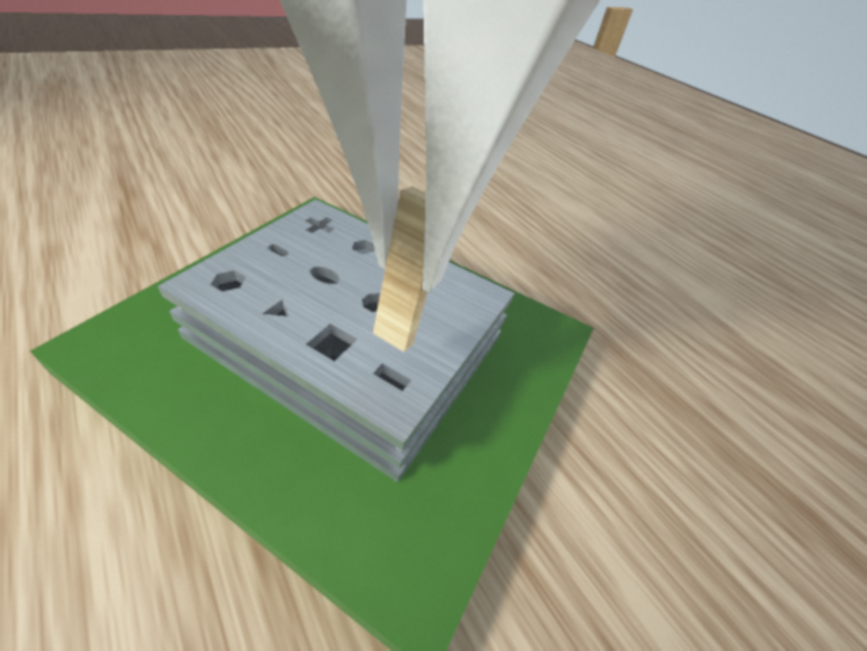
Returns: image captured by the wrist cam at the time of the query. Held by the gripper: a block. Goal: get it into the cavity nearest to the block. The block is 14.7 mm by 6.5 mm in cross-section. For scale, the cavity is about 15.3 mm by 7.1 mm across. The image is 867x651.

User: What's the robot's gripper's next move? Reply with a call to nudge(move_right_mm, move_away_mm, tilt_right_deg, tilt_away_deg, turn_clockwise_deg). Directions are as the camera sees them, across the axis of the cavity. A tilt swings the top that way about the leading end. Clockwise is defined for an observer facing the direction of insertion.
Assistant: nudge(0.8, -0.4, -6, -8, -2)

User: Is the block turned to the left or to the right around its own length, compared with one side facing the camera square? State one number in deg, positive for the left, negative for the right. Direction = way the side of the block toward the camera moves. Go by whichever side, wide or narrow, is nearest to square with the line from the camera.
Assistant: 27.8
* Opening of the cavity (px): [391, 376]
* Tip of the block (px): [393, 339]
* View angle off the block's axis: 49.9°
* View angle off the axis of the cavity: 36.5°
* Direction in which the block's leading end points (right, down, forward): [-0.23, 0.77, 0.60]
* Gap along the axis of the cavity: 23 mm
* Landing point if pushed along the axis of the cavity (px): [390, 376]
